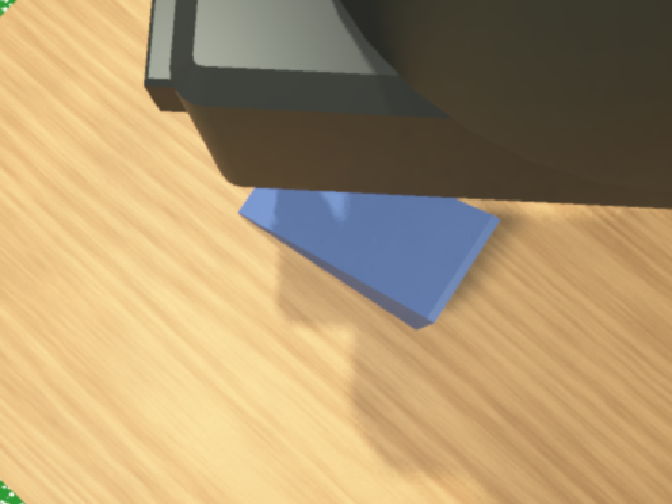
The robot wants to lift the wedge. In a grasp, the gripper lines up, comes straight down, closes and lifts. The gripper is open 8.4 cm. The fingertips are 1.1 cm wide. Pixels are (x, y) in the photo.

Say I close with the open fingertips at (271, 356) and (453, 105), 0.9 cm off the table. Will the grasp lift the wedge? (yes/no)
yes
